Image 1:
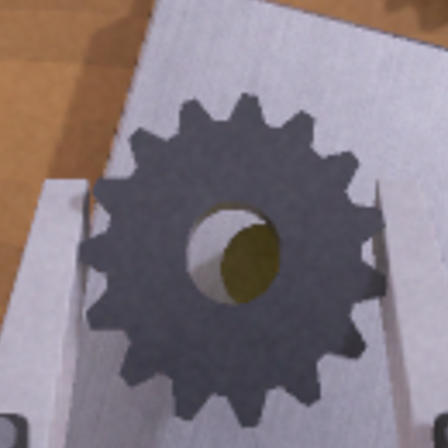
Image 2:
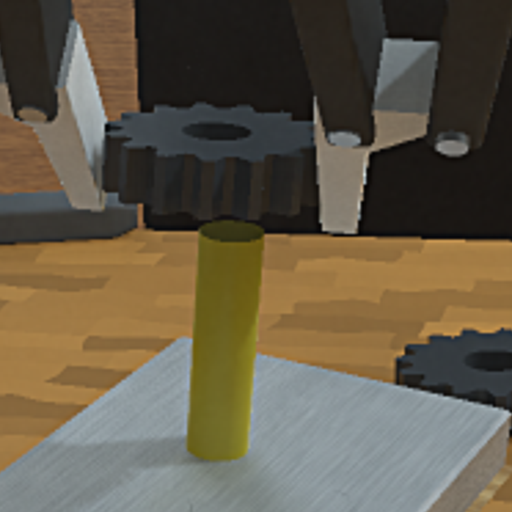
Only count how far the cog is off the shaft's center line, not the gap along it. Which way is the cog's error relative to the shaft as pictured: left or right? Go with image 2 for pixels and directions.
Left

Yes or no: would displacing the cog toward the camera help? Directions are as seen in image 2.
Yes

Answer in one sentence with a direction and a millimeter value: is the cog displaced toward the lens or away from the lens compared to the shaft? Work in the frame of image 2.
It is displaced 1.6 mm away from the lens.

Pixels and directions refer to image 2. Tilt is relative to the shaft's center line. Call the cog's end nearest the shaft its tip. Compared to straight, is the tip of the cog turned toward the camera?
Yes
